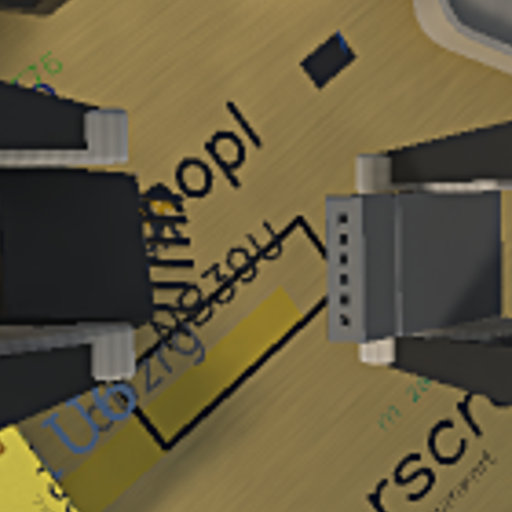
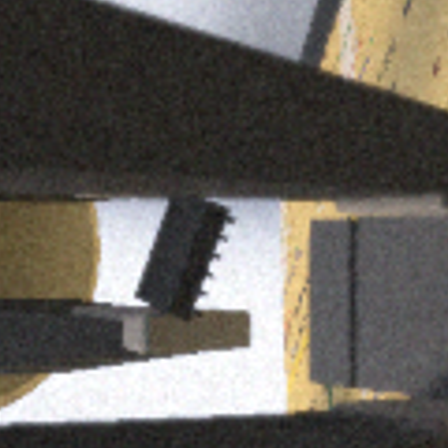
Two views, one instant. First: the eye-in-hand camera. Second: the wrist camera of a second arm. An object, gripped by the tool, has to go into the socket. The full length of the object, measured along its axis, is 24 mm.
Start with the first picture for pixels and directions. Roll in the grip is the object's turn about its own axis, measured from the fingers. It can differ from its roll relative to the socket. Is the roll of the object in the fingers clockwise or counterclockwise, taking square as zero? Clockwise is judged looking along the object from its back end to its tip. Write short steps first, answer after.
Across its tip, its midline runs from (181, 196) to (198, 313)
Square in the fingers, that would run from (193, 192) to (186, 315)
So it's rolled about 19° counterclockwise
Answer: counterclockwise
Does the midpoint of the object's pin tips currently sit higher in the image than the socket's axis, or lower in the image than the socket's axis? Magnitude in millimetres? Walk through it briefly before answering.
Tip at (190, 253), socket at (343, 269)
Gap along the axis ≈ 26.3 mm
Pushed straight in, it lands at (329, 242)
Its miss has a component of 28.5 px up in the image
Scale that way ≈ 8.05 px/mm
Offset = 28.5 / 8.05 = 3.5 mm
Answer: higher, 3.5 mm
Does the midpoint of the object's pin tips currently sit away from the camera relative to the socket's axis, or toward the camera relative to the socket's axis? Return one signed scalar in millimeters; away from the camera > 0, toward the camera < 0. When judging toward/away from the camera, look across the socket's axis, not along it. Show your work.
The first picture: tip at (190, 253), socket at (343, 269)
The second picture: tip at (215, 266), socket at (325, 300)
Let g be the gap along the axis, d the offset away from the first picture's camera, and s the offset downward in the first picture
s ≈ -3.5 mm
In the first picture it looks 16.4 mm out along the axis: 0.57 g + 0.82 d + 0.02 s = 16.4
In the second picture it looks 14.6 mm out along the axis: 0.61 g - 0.79 d + 0.03 s = 14.6
Solving: g = 26.4 mm, d = 1.8 mm
Answer: 1.8
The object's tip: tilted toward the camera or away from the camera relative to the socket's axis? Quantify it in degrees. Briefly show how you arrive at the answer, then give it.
Tip at (190, 253)
20 mm back along its center line: (28, 244)
If it were straight, that would be at (55, 265)
The difference has a component of 30.3 px away from the camera
At about 6.7 px/mm, that's 30.3 / 6.7 = 4.5 mm
Its back end leans asin(4.5 / 20) = 13° that way, so its tip points toward the camera
Answer: toward, 13°
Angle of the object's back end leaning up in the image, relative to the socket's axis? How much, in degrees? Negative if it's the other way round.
7
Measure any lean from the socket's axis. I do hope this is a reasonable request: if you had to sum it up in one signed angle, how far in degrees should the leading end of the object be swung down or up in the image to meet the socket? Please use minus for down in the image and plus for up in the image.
+7°
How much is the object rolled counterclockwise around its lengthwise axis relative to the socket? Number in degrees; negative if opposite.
18
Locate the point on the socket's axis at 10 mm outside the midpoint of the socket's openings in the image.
(295, 274)
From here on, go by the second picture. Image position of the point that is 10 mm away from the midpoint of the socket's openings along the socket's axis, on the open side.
(274, 297)
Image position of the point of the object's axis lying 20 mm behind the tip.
(170, 251)
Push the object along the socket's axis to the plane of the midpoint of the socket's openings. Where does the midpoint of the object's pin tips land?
(340, 270)
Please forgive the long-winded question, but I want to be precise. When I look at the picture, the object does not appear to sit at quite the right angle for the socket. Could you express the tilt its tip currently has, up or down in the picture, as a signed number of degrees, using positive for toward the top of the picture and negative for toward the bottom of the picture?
-6°
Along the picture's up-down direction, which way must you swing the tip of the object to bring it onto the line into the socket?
Upward
